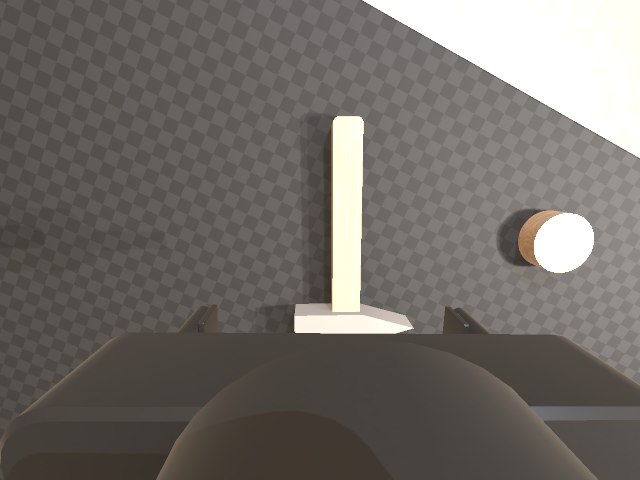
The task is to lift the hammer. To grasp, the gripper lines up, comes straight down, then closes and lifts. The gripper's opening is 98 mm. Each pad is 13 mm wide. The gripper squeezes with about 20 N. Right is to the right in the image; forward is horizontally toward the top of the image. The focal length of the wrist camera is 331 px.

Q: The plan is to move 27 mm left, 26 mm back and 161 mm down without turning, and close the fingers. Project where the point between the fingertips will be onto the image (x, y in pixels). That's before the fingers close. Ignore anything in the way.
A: (291, 270)

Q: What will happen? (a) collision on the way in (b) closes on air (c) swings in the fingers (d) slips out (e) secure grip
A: a
